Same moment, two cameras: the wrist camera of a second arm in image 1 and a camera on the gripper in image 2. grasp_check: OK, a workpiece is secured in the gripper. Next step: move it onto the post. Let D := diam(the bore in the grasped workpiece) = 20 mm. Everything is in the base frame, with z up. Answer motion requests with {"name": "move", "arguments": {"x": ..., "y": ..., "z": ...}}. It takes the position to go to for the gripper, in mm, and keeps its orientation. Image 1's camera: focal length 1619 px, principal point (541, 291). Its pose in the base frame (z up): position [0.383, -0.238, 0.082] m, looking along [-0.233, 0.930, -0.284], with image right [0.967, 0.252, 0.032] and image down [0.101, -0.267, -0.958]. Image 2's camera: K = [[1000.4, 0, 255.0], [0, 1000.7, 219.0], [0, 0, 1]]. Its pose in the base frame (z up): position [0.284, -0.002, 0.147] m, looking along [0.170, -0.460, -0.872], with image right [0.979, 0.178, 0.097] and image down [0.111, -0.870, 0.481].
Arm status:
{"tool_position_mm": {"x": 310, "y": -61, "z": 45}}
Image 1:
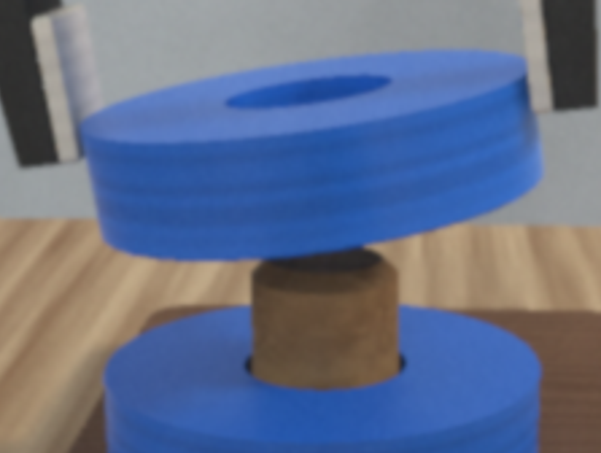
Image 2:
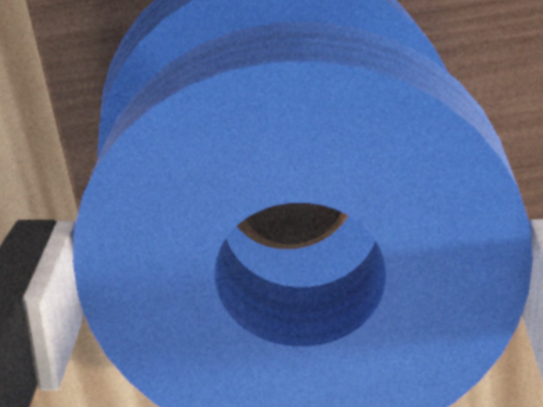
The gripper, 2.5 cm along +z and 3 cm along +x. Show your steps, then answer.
Now at {"x": 310, "y": -61, "z": 45}
Move by {"x": 30, "y": 0, "z": 25}
x: 310 + 30 = 340
y: -61 + 0 = -61
z: 45 + 25 = 70
So: {"name": "move", "arguments": {"x": 340, "y": -61, "z": 70}}

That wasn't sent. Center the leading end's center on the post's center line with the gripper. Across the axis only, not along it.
{"name": "move", "arguments": {"x": 310, "y": -62, "z": 45}}
